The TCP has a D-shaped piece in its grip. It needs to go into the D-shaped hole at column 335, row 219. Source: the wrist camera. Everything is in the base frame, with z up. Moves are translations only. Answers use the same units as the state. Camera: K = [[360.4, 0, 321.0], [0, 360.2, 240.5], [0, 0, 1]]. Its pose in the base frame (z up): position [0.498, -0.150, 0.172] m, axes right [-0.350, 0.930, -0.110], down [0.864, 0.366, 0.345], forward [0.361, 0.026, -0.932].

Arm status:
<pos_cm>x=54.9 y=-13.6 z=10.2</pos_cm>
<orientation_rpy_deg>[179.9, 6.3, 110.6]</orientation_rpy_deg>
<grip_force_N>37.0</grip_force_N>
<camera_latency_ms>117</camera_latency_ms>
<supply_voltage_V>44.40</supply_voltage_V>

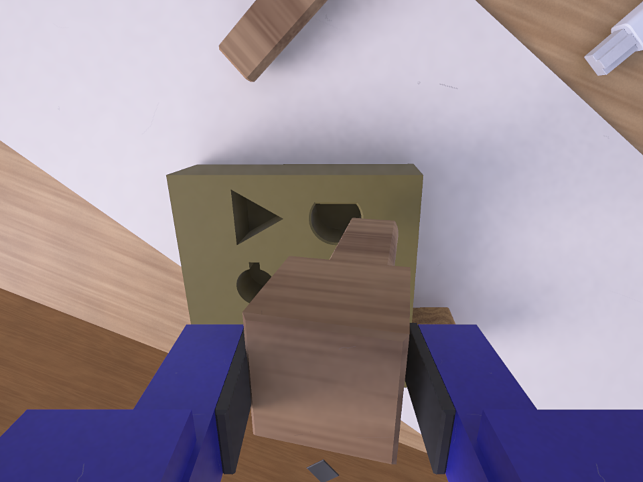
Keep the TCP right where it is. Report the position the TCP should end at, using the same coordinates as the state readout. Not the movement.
x=54.9 y=-13.6 z=10.2

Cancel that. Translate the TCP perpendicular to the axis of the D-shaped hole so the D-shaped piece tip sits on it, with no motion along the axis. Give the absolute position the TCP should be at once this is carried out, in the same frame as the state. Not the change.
x=55.5 y=-15.3 z=10.2

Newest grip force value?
37.0 N
